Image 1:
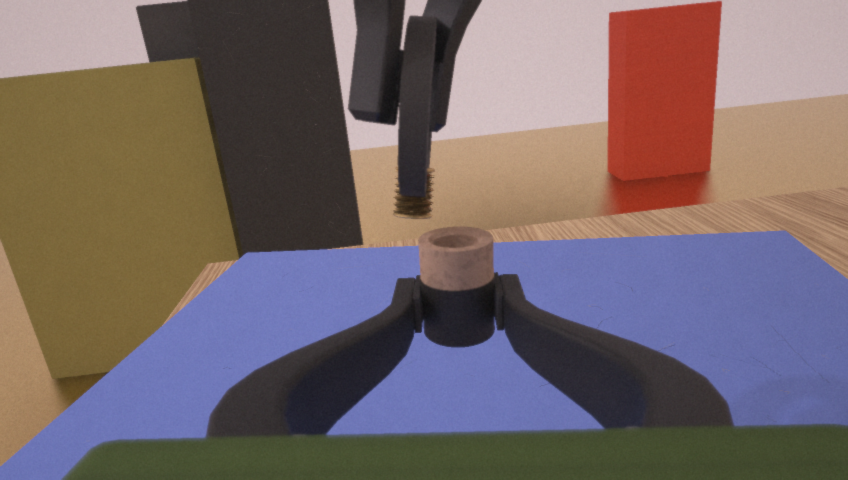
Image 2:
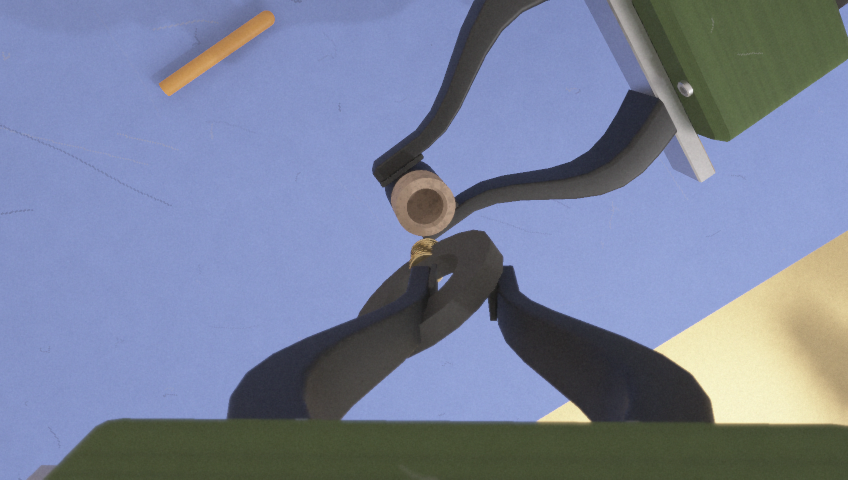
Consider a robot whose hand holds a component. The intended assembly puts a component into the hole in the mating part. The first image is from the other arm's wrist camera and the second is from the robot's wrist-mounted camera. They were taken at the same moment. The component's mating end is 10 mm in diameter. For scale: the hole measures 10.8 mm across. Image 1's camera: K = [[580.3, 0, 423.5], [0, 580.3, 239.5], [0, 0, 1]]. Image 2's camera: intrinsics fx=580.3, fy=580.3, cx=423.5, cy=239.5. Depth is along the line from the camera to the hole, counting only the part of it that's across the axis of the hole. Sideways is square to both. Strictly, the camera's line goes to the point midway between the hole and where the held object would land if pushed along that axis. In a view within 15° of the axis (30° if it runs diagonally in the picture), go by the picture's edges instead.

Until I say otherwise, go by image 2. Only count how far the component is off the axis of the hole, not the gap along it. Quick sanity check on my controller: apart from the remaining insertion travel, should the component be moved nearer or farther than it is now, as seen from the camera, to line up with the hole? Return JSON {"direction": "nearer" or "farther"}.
{"direction": "nearer"}
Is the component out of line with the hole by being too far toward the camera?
No
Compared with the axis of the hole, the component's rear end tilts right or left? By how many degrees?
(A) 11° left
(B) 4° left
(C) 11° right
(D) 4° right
A
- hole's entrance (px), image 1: (455, 238)
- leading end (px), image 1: (412, 216)
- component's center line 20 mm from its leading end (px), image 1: (417, 133)
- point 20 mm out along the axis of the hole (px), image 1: (452, 153)
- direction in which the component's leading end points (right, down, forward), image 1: [-0.06, 0.98, 0.16]
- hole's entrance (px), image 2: (425, 207)
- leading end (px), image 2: (427, 253)
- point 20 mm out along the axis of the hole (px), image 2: (441, 230)
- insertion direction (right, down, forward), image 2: [-0.19, -0.34, 0.92]
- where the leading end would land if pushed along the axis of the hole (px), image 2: (425, 249)
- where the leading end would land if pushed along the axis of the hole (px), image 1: (413, 229)
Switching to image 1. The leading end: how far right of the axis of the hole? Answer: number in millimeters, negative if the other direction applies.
-10.0
